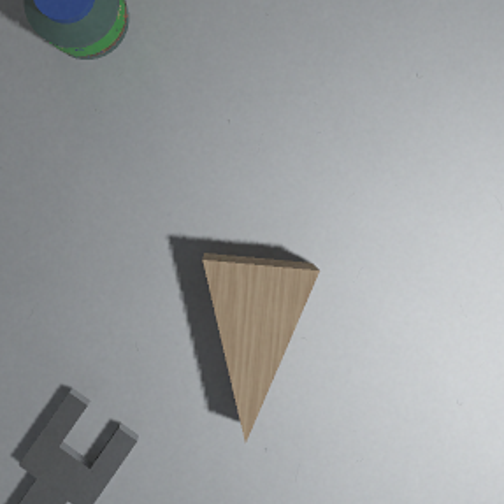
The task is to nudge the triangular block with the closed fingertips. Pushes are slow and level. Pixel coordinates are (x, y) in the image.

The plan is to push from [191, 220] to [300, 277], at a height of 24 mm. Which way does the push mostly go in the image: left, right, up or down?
right

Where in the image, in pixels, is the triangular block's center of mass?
[254, 318]

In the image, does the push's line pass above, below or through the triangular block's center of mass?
Above it

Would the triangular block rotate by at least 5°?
Yes
